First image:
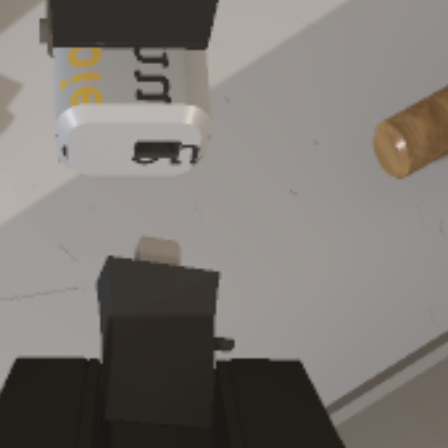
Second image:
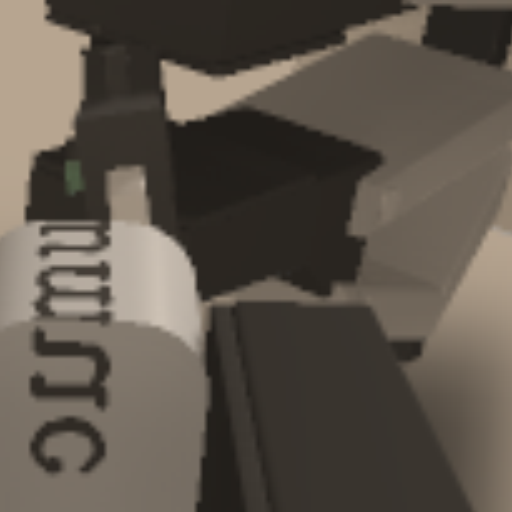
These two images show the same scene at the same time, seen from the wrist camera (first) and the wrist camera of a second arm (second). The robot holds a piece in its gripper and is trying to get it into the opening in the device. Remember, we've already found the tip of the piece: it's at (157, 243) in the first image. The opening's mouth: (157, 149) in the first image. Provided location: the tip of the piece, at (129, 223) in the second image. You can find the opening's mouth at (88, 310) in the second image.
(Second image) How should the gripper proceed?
Tilt the piece's tail end 4° nearer to the camera, pivoting on its leading end. Roll it 11° anticlockwise, as seen from its tail end. Shift the piece 3.5 mm to the left and 1.6 mm nearer to the camera. Then guide it straight in.

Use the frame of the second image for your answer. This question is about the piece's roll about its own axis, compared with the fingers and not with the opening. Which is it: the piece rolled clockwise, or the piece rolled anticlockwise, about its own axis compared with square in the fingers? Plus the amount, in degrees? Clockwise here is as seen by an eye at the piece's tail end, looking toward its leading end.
15° clockwise

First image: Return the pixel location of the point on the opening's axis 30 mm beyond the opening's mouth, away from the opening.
(168, 328)

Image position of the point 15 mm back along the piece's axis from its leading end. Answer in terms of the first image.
(156, 339)

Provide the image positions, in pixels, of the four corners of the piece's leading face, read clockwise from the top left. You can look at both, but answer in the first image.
(142, 235), (177, 241), (171, 250), (137, 245)

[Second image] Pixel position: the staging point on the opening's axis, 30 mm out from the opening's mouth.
(90, 153)

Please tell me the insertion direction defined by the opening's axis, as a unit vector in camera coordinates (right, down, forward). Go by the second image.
[-0.04, 0.60, -0.80]

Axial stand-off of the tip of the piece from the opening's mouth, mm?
18.3 mm

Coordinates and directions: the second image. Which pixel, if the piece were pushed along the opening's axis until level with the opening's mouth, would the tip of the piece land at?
(133, 327)

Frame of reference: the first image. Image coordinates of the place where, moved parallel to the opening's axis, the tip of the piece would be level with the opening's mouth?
(150, 134)
